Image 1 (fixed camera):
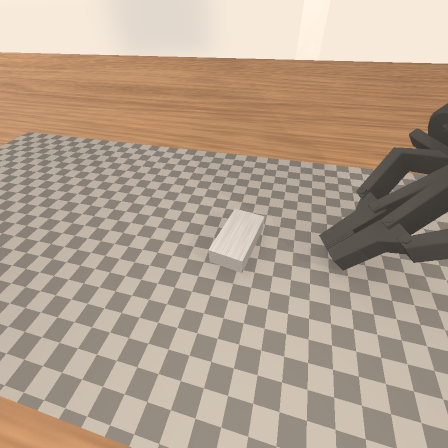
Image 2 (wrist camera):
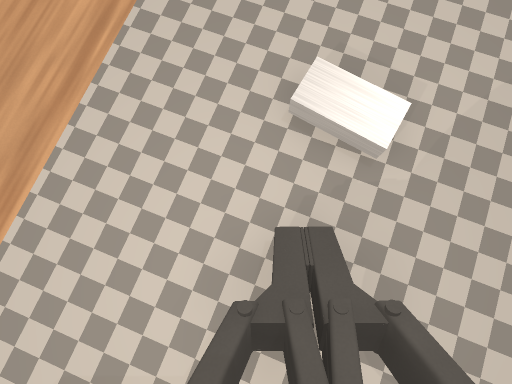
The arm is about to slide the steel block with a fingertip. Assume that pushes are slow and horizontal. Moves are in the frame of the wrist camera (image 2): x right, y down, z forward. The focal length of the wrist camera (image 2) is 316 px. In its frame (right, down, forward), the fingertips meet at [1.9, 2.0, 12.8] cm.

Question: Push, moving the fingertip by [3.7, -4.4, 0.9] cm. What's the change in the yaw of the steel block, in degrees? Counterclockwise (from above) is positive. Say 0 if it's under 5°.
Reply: 26
